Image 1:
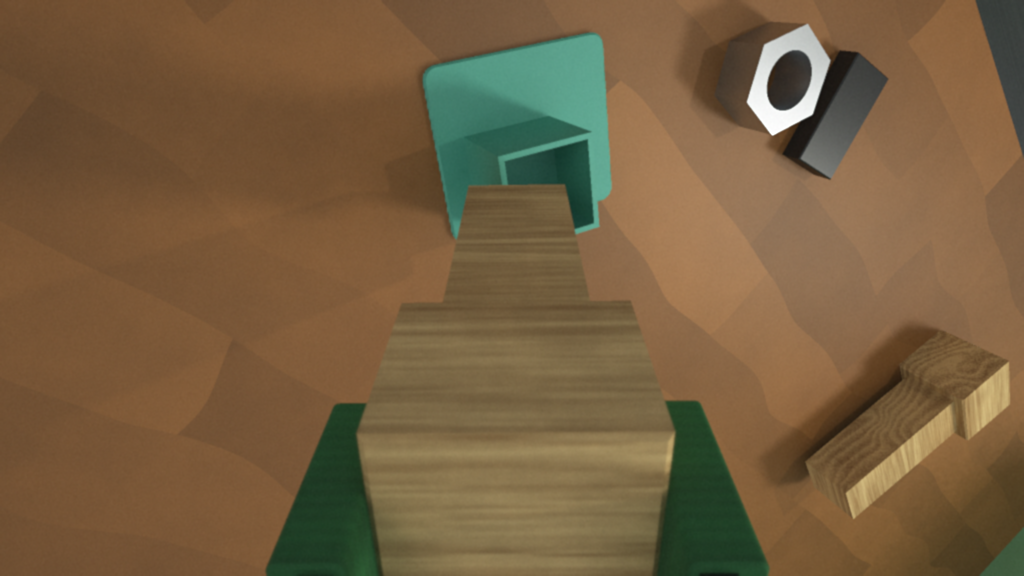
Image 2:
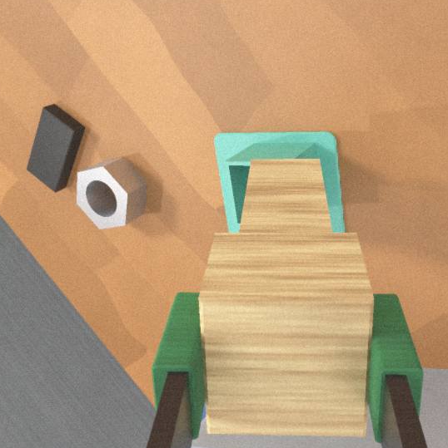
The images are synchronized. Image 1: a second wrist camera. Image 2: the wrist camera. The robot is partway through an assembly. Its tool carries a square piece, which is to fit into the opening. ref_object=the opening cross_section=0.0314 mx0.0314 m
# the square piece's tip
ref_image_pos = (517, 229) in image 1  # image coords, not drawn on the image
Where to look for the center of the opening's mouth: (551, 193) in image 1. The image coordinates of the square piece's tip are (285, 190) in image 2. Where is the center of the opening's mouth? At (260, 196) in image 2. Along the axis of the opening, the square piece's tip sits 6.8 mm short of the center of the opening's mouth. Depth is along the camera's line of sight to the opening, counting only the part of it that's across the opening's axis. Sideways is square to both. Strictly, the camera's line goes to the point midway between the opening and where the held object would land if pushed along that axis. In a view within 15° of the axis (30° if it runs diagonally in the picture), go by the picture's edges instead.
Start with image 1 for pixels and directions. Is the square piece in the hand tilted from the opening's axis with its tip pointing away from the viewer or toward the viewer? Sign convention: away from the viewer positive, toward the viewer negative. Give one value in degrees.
19

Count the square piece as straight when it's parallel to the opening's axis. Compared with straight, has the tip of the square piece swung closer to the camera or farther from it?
farther

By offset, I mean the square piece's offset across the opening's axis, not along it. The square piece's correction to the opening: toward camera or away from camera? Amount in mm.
Away from camera, 7.8 mm.

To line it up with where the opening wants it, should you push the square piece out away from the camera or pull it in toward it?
Push out

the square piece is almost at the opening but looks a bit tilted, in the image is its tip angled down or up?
its tip is angled up.

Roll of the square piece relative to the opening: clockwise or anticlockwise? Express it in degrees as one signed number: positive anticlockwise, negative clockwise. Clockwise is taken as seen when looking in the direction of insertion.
-7

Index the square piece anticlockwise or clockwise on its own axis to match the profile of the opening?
anticlockwise
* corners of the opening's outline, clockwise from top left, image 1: (504, 161), (587, 139), (594, 223), (516, 247)
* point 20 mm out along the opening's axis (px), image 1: (580, 210)
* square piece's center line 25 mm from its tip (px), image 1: (517, 260)
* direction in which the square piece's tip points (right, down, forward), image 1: [0.01, -0.45, 0.89]
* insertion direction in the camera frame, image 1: [-0.41, -0.39, 0.83]
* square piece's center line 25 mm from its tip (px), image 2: (285, 211)
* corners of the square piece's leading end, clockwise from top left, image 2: (251, 159), (319, 158), (318, 221), (252, 221)
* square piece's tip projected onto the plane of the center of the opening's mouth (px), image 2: (291, 185)
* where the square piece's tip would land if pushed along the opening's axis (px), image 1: (509, 223)

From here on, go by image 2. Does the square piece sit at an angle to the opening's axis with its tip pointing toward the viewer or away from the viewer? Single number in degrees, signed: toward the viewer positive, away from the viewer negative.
-19

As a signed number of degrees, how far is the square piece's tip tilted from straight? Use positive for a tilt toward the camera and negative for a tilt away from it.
-19°
